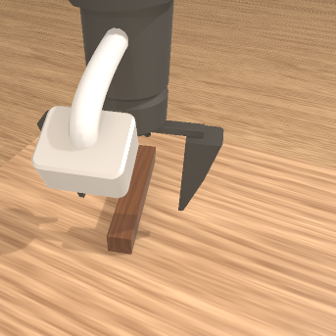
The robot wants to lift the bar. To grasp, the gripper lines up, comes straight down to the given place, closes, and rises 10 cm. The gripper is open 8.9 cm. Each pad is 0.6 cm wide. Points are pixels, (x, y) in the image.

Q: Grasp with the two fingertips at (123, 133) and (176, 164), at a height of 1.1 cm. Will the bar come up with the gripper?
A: No
